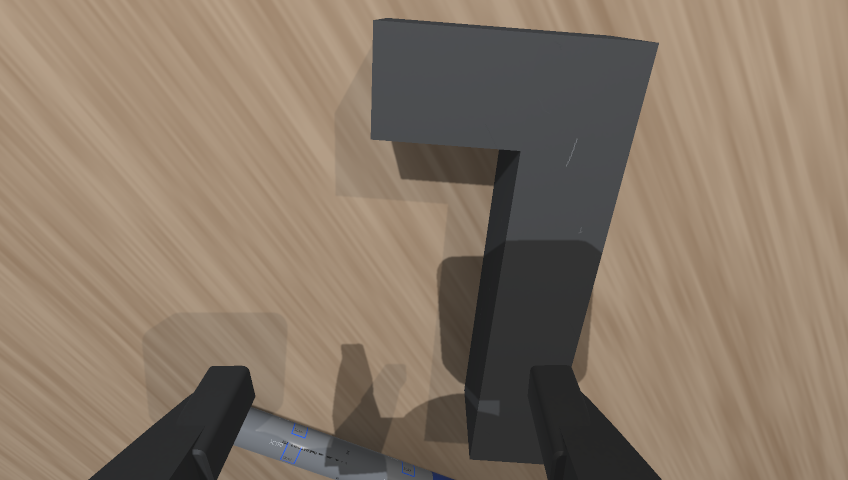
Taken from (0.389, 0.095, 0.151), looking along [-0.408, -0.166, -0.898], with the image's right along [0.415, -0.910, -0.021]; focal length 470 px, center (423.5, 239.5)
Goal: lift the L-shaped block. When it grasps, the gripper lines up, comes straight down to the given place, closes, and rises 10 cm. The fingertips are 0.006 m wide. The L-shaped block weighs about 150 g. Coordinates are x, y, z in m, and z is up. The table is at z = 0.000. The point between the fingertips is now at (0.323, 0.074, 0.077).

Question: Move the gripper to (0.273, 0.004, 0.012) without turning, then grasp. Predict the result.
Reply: It's held firmly, and lifts cleanly.

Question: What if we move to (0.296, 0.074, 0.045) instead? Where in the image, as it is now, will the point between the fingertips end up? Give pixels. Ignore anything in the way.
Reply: (363, 366)

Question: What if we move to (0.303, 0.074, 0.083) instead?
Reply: (352, 463)

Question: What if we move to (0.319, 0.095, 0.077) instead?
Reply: (287, 358)

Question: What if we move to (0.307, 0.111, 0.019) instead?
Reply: (279, 247)

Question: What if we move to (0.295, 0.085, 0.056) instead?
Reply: (317, 382)

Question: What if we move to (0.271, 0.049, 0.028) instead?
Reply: (409, 406)

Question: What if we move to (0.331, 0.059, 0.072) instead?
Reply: (471, 361)
